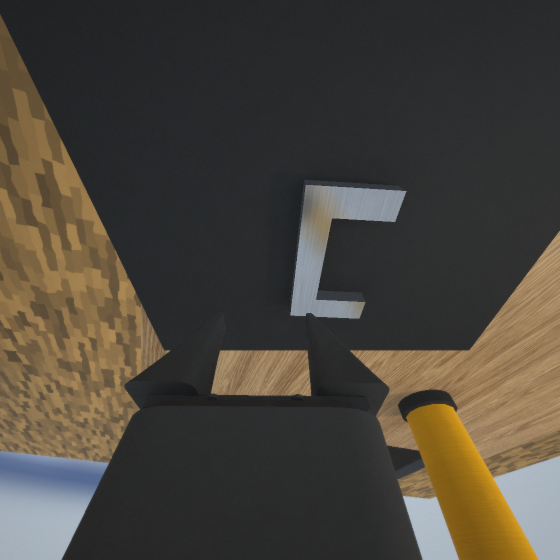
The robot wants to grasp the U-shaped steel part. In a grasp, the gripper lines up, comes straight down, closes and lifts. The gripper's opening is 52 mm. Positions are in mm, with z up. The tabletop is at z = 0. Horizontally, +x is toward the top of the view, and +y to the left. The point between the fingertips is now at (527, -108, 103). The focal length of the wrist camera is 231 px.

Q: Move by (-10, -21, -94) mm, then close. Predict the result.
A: A finger hits the U-shaped steel part on the way in.

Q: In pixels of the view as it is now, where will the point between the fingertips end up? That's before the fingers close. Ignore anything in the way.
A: (292, 258)

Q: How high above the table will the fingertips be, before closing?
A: 9 mm

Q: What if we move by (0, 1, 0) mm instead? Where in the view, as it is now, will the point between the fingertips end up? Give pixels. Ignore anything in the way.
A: (263, 320)

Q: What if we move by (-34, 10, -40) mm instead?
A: (258, 313)

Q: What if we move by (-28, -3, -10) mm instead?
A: (271, 336)

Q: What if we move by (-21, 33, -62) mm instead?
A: (234, 286)

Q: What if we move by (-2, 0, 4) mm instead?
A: (264, 327)

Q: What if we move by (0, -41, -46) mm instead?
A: (320, 278)

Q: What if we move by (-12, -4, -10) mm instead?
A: (272, 321)

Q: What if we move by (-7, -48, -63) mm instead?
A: (324, 273)
